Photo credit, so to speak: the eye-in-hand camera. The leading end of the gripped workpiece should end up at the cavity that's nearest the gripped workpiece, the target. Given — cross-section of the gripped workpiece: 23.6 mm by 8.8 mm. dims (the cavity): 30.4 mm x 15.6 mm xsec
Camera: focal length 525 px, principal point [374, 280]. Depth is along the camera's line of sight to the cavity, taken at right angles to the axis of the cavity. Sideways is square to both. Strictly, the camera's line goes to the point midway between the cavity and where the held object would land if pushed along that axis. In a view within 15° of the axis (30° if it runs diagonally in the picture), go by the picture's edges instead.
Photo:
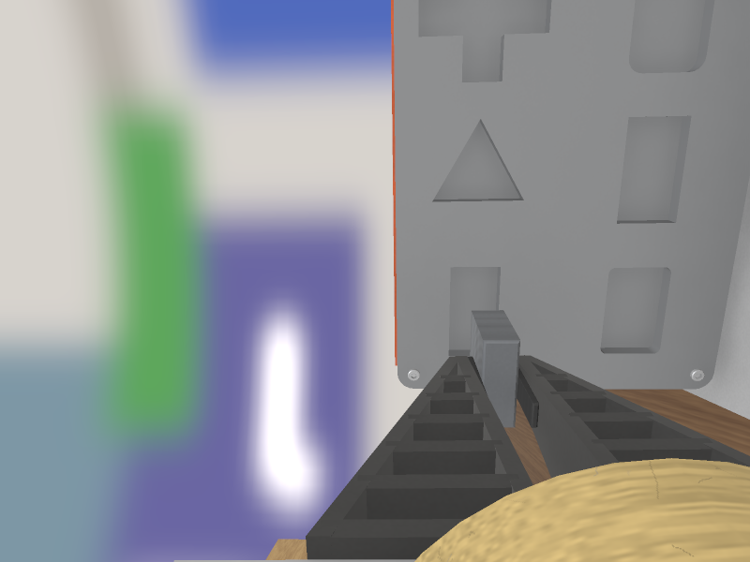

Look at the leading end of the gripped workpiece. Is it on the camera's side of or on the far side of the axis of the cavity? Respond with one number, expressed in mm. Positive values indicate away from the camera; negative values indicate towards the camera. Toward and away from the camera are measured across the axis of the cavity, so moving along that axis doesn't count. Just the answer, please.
3
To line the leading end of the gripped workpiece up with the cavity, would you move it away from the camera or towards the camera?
towards
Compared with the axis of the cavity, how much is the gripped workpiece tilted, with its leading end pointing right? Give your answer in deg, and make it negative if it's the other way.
-0.1
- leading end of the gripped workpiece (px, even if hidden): [485, 348]
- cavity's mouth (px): [474, 312]
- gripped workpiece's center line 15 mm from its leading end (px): [494, 372]
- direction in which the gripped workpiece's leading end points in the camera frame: [0.04, -0.29, 0.96]
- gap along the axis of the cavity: 22 mm
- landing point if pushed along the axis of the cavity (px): [474, 320]
